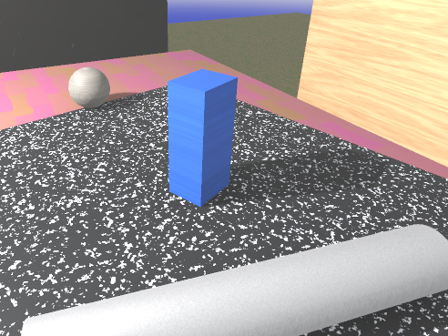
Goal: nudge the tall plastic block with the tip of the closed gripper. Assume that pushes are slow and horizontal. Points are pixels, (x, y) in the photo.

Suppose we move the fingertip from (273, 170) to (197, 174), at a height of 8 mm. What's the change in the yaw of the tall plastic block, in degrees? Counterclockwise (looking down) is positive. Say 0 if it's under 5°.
8
